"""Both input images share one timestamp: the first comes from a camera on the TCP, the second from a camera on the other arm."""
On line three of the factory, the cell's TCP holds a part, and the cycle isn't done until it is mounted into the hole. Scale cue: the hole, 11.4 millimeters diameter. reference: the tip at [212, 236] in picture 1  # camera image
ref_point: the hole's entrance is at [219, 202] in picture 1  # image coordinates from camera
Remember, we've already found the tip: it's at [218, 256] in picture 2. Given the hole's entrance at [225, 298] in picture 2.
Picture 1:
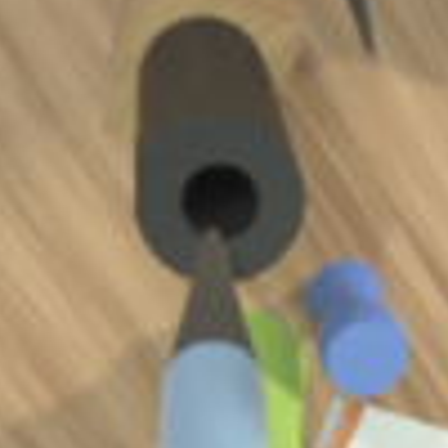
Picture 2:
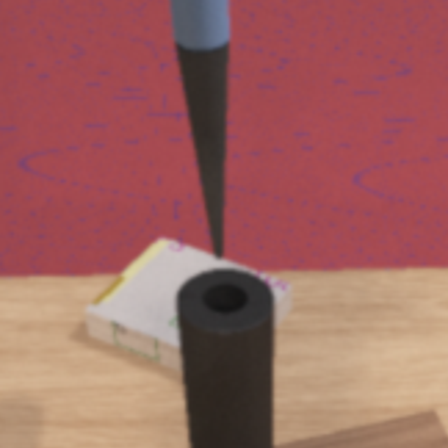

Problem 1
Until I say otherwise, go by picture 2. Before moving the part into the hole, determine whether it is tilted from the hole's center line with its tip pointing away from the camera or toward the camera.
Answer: Toward
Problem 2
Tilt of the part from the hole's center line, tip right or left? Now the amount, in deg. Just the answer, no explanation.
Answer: Right, 1°
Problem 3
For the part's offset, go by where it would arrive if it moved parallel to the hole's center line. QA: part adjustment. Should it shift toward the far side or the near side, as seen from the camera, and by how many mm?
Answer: Near side, 2.0 mm
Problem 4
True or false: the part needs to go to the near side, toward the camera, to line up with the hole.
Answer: True
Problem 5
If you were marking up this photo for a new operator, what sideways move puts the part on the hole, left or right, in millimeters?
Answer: Right, 1.2 mm
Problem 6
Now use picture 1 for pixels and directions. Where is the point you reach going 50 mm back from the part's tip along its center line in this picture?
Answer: [213, 380]
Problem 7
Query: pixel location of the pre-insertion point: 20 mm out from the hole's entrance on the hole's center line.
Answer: [225, 241]
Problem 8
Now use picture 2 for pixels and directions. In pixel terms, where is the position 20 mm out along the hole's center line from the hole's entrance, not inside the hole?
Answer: [222, 231]
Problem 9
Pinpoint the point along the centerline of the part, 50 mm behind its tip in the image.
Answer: [202, 49]
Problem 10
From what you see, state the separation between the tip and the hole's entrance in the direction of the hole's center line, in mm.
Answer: 11.2 mm
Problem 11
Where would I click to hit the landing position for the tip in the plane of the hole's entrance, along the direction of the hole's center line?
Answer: [220, 293]
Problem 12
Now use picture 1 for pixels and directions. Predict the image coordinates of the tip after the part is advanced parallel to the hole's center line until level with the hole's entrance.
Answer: [209, 214]
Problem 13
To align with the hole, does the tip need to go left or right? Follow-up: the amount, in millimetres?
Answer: Right, 1.7 mm
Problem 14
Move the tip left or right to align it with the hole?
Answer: Right
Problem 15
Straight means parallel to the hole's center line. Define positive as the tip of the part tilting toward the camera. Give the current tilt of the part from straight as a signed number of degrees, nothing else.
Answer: 2
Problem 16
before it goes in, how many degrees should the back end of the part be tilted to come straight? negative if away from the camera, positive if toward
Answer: +2°
